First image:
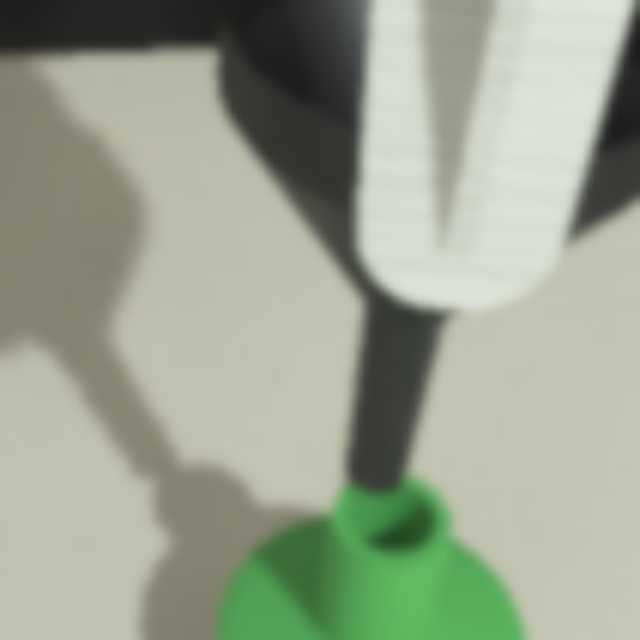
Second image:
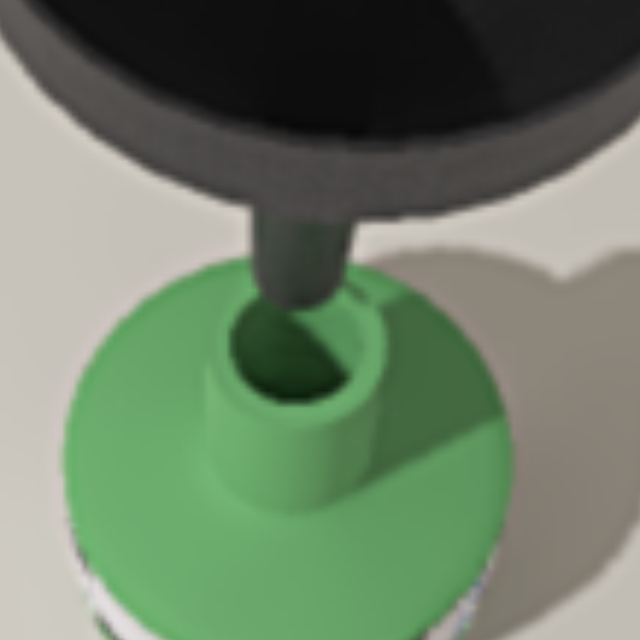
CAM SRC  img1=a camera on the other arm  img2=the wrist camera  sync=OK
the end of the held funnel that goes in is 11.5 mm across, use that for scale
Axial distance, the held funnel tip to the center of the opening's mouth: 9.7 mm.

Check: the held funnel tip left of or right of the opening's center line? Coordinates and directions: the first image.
Left
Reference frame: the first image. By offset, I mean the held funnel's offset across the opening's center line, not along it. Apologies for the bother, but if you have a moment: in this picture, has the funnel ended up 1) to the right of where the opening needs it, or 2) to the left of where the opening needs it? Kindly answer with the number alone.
2
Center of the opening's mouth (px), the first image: [391, 517]
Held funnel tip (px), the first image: [374, 471]
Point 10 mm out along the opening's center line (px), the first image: [399, 471]
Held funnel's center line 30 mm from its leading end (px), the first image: [403, 316]
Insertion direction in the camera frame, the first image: [-0.07, 0.81, 0.58]
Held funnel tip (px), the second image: [298, 268]
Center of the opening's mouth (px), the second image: [295, 344]
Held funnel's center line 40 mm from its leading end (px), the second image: [324, 58]
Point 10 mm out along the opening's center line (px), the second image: [298, 300]
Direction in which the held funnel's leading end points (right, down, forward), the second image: [0.01, 0.49, 0.87]
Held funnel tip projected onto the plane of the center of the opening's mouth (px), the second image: [295, 312]
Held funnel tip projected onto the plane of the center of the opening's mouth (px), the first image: [368, 515]
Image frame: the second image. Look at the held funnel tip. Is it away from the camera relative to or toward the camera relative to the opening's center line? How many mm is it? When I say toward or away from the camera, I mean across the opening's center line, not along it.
Away, 3.6 mm
